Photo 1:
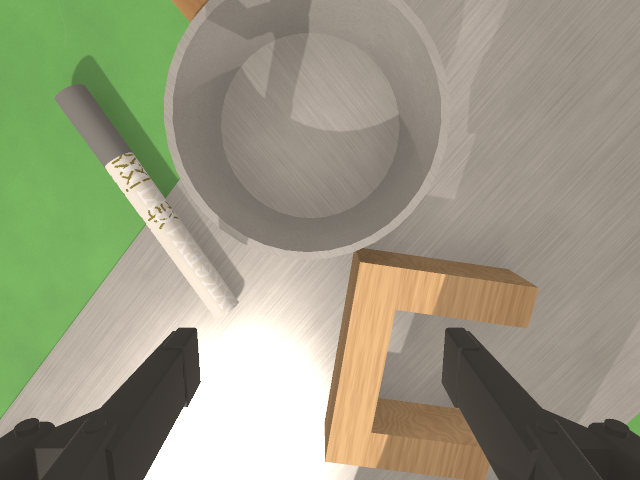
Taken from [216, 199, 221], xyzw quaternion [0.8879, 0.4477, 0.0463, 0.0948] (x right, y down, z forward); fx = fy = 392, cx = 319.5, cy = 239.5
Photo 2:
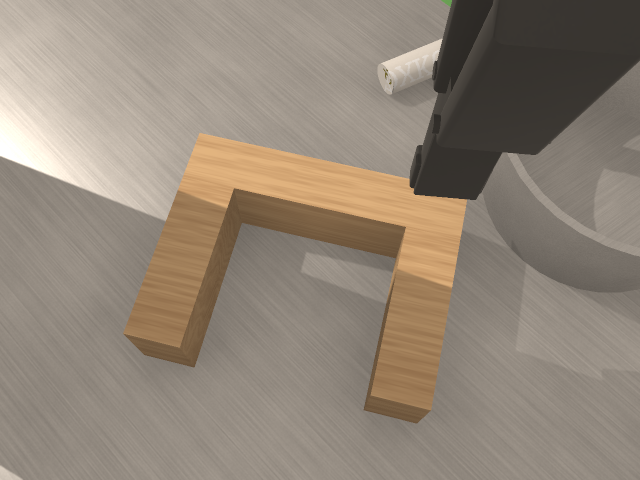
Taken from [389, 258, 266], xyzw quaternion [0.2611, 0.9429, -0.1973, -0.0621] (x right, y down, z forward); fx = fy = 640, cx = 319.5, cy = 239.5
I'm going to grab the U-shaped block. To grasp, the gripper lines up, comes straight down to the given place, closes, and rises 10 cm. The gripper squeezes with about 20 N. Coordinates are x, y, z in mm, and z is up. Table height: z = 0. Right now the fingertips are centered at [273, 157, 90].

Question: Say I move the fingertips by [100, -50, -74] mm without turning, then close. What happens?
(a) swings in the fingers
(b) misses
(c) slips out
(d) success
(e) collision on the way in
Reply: e

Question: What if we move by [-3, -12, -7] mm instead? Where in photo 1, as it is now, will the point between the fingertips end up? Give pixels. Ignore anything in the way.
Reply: [291, 356]

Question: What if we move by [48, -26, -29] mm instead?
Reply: [337, 430]

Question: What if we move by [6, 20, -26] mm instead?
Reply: [366, 310]

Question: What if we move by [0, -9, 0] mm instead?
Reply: [300, 369]
